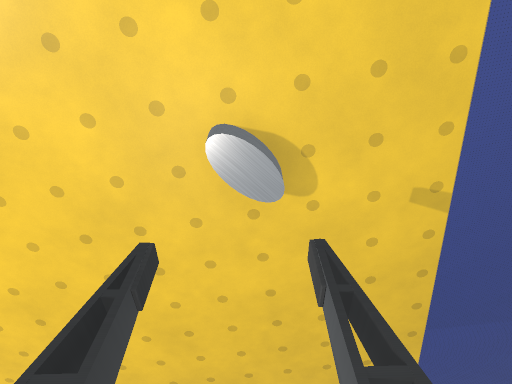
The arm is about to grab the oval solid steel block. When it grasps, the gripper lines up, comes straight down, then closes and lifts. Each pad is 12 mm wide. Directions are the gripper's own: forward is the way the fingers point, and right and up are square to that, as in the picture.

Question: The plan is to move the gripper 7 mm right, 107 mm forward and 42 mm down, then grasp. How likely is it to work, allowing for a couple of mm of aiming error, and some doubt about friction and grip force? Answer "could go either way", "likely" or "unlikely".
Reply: unlikely

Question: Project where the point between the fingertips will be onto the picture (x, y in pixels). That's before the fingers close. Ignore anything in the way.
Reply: [249, 199]
